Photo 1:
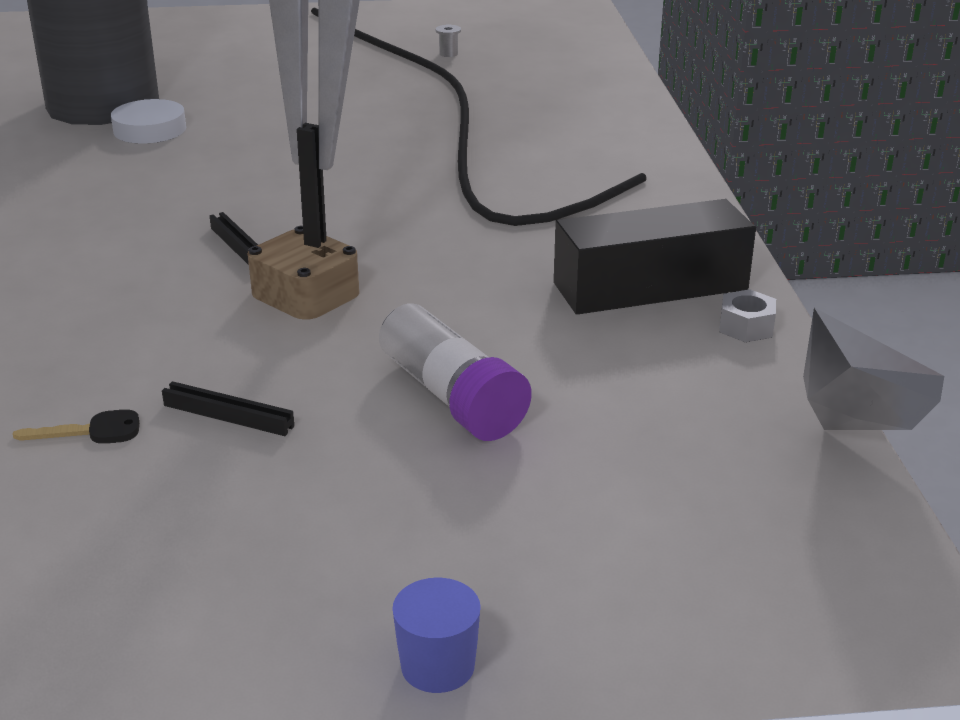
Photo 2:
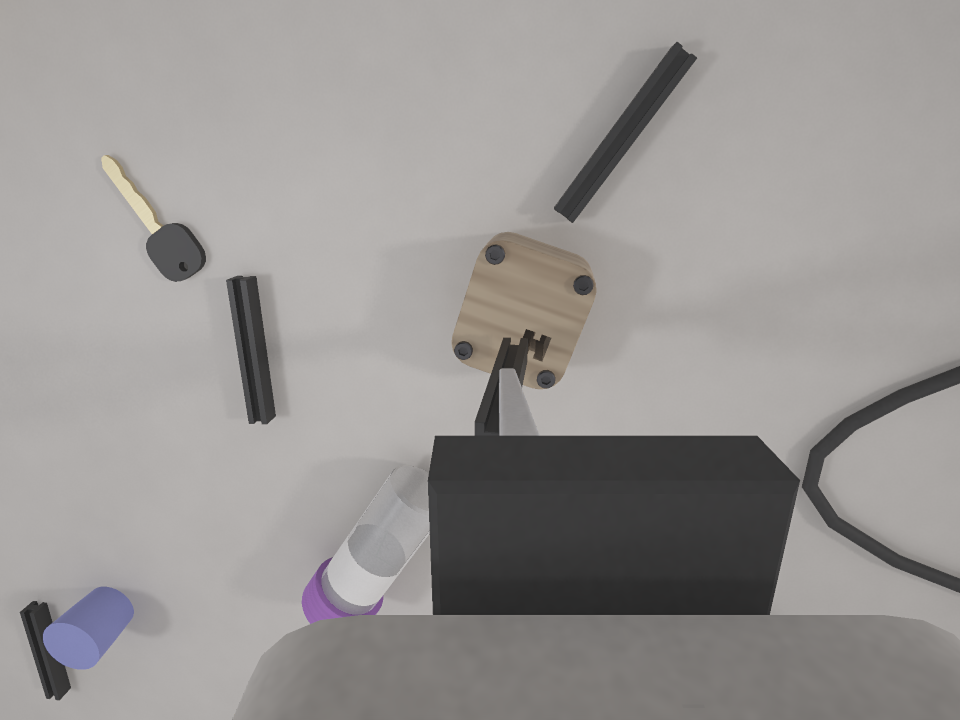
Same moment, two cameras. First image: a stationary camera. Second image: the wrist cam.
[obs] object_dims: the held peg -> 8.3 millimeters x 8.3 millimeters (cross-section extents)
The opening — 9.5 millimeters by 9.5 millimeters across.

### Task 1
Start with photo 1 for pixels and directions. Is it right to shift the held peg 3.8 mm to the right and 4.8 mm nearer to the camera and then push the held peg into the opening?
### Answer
Not yet. That move goes the wrong way. Roll the held peg 18° clockwise, as seen from its rear end. Move the held peg 3.8 mm to the right and 4.8 mm further from the camera. Then push it straight in.
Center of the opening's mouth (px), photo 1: (323,251)
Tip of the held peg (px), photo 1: (315,243)
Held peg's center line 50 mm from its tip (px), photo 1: (309,151)
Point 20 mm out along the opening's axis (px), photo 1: (321,215)
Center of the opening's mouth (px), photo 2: (534,345)
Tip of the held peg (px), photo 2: (515,349)
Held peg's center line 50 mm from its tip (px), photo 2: (497,415)
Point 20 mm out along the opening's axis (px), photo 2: (531,364)
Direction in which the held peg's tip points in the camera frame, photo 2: [0.15, -0.36, 0.92]
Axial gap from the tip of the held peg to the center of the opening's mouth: 7.4 mm
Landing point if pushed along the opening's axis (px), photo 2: (517,342)
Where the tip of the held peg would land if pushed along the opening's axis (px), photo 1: (316,256)
